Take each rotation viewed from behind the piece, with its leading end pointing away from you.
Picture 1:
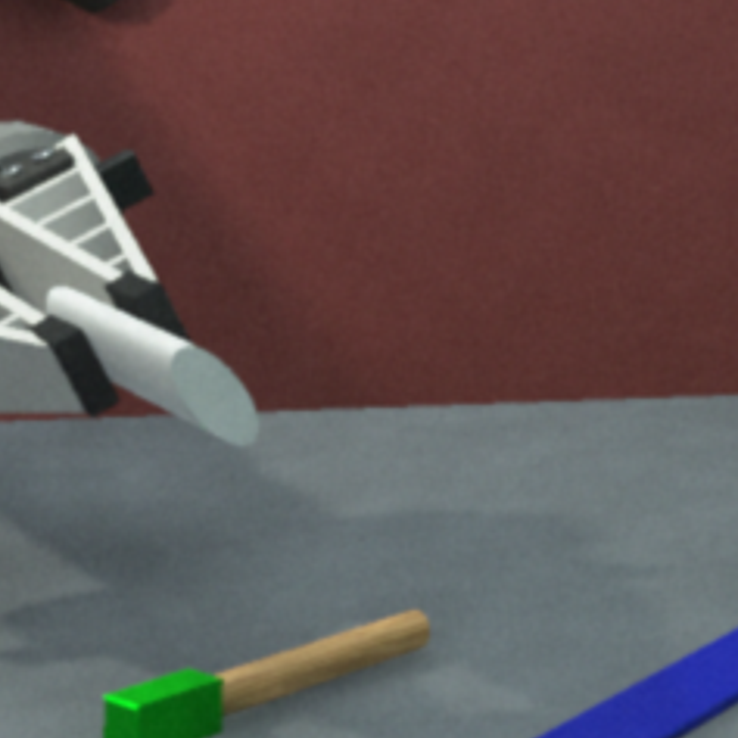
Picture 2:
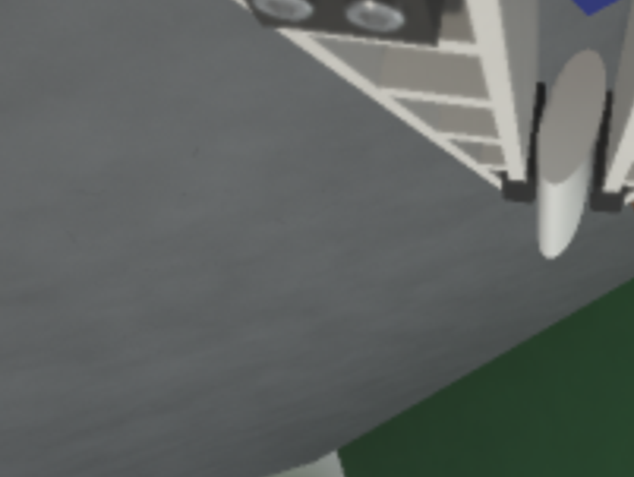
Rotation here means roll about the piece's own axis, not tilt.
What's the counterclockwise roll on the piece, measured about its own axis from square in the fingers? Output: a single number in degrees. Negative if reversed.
-10
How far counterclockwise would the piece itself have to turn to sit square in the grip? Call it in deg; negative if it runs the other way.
10
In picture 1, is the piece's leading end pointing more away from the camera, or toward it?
Toward
